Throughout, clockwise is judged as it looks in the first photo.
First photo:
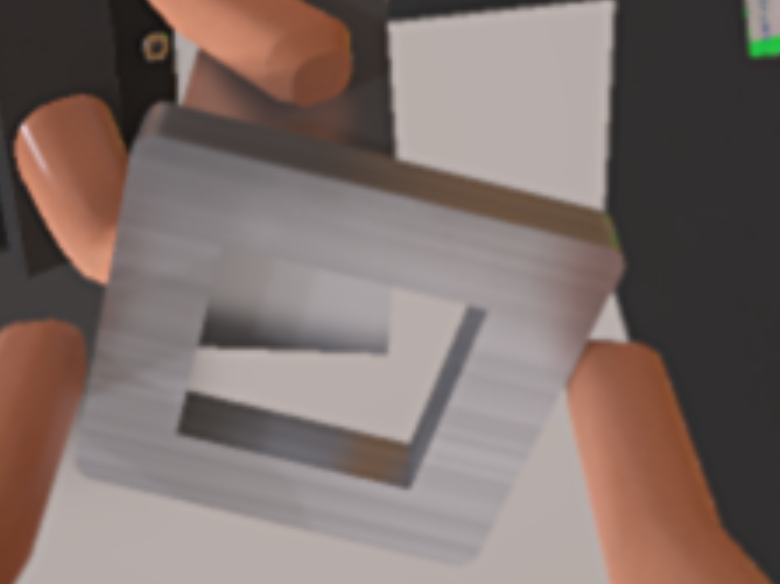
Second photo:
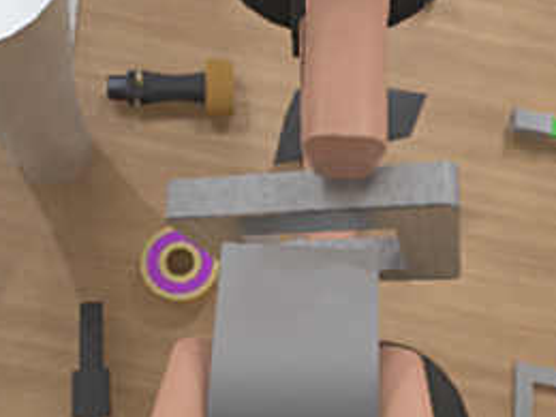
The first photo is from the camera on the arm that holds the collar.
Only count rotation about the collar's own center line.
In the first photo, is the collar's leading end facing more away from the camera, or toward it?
away
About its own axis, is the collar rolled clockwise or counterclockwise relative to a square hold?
clockwise
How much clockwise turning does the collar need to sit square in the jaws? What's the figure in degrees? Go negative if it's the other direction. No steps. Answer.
-13.5
